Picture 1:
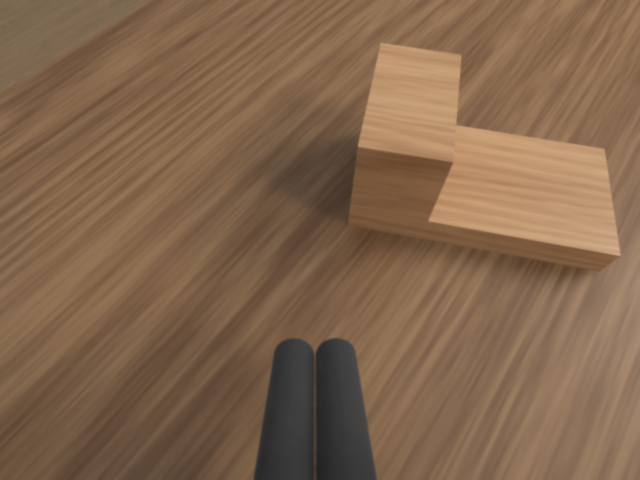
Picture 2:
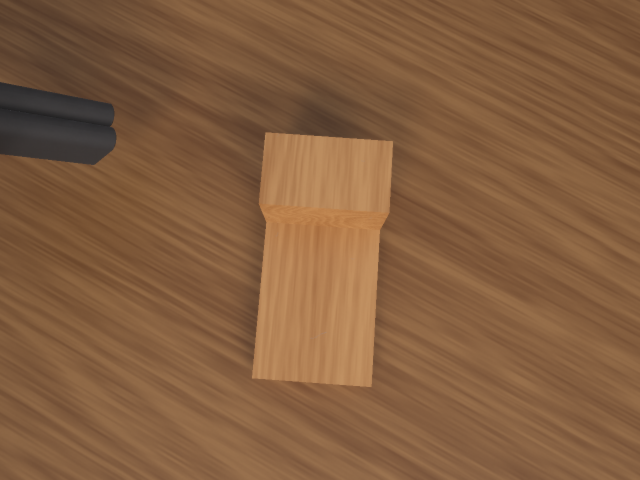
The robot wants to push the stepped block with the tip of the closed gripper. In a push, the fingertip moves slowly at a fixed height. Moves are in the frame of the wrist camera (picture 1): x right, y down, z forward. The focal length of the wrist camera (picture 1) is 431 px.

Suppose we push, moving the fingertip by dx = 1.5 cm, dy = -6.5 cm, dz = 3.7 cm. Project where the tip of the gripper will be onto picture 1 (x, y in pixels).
(365, 133)

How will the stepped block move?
It slides, and turns clockwise by about 25° (seen from above).

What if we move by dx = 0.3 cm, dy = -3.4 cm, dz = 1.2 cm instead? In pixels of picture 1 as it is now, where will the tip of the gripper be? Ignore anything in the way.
(327, 233)

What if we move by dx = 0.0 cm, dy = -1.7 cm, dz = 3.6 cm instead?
(316, 290)

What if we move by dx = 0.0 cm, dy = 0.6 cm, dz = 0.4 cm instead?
(315, 401)
